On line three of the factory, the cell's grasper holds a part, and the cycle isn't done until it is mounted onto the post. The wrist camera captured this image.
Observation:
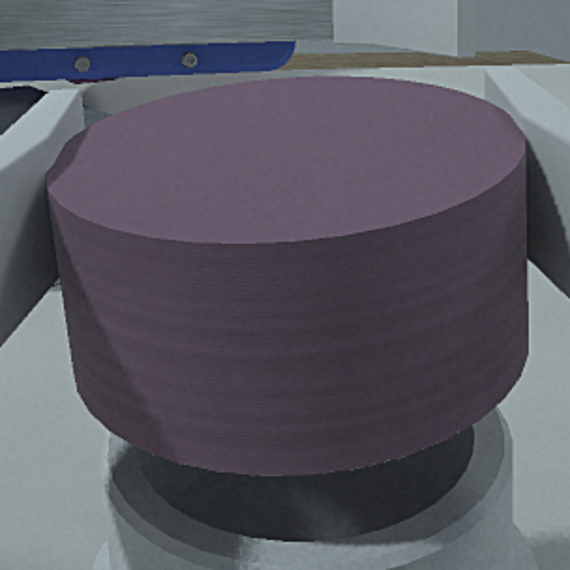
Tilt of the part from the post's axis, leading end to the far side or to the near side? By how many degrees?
1 degree to the far side
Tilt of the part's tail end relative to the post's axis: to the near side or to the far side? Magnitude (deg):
1 degree to the near side
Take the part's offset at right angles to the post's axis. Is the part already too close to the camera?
No
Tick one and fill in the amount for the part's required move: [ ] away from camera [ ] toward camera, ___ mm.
Toward camera, 5 mm
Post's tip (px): (304, 427)
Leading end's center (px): (298, 333)
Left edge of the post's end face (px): (110, 435)
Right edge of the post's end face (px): (500, 419)
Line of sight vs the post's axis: 57 degrees
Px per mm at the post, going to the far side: 4.7
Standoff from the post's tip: 10 mm
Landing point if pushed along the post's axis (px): (302, 404)
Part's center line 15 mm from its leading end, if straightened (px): (293, 221)
